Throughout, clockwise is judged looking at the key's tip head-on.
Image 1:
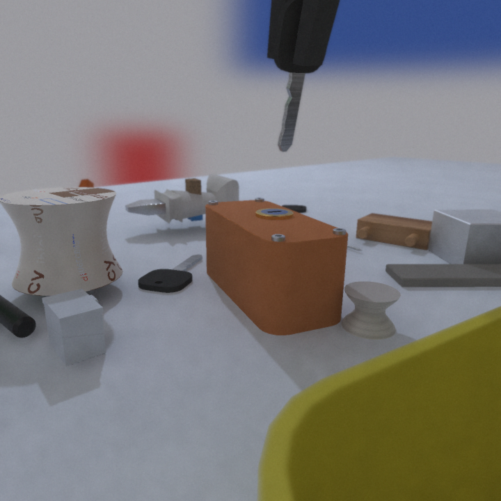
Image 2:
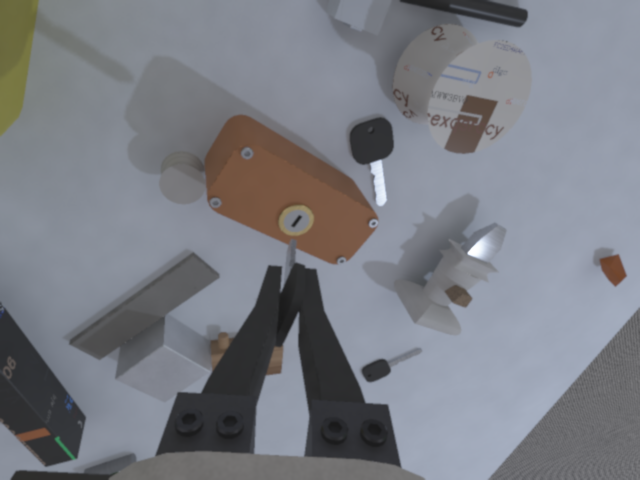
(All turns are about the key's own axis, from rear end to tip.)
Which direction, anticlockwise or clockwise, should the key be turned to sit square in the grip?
clockwise
